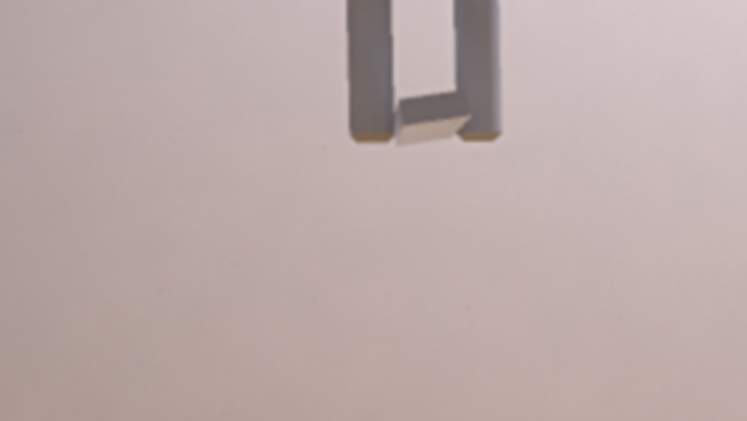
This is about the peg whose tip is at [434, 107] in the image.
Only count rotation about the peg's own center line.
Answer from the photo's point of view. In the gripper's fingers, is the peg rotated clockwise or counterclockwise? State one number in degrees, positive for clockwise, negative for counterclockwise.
-8
